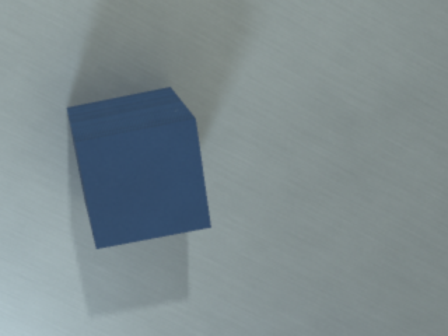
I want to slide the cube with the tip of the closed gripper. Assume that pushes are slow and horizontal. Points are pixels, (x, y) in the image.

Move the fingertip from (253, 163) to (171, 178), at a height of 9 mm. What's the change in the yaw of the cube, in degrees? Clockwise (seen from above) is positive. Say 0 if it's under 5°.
21

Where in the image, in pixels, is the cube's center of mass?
(135, 164)

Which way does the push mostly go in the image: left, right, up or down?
left
